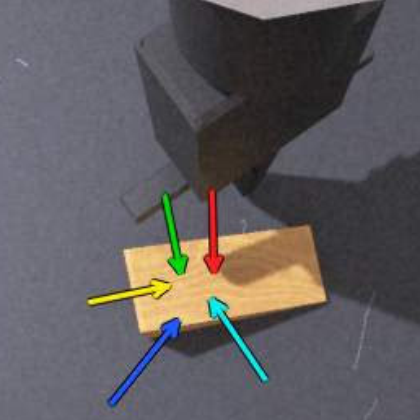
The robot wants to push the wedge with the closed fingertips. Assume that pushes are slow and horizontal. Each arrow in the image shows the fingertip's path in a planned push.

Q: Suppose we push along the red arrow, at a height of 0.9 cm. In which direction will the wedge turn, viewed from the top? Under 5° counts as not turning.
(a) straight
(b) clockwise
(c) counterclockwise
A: b
